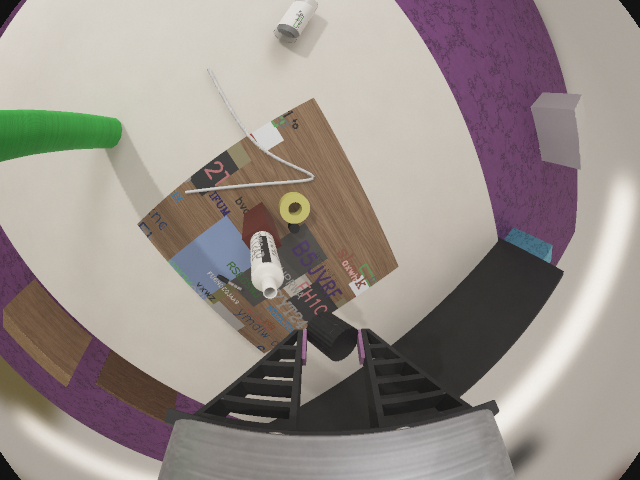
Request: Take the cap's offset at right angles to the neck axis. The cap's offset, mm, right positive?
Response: 23.1 mm

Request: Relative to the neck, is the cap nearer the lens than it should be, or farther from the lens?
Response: Nearer

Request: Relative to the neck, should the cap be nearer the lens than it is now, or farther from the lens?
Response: Farther

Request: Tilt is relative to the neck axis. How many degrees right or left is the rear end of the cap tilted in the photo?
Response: 23° right.

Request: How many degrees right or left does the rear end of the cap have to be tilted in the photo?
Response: 23° left.

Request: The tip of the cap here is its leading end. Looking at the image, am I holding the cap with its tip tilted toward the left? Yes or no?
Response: Yes
